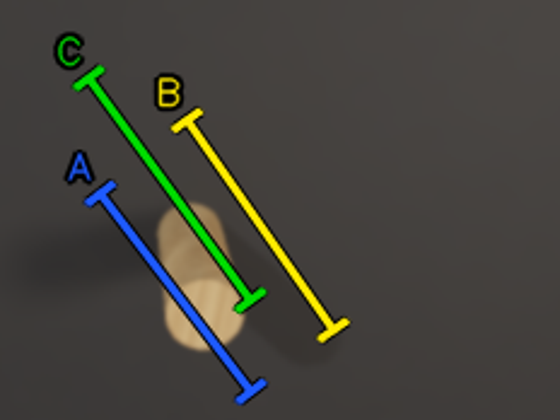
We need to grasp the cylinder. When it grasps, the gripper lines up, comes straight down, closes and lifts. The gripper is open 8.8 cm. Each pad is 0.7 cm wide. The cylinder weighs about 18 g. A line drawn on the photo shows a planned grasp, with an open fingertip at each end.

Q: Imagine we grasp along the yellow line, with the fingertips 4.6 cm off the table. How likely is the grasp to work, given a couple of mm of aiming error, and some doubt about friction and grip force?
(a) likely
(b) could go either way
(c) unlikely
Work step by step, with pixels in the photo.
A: Open fingertips: (187, 120) and (333, 330)
Way in: clear.
Between the pads: nothing. They close 1.2 cm to the side of it.
Answer: c
